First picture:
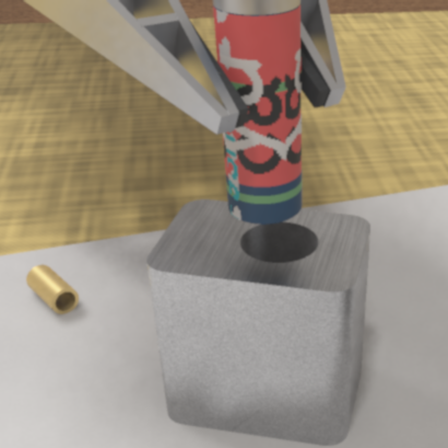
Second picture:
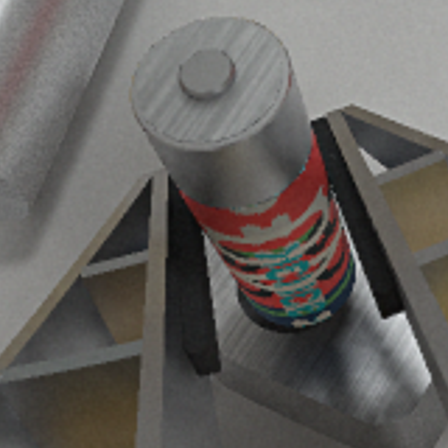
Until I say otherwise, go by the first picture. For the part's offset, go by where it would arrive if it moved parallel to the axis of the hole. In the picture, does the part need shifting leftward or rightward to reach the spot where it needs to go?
It needs shifting rightward.

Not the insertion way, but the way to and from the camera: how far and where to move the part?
1.4 mm closer to the camera
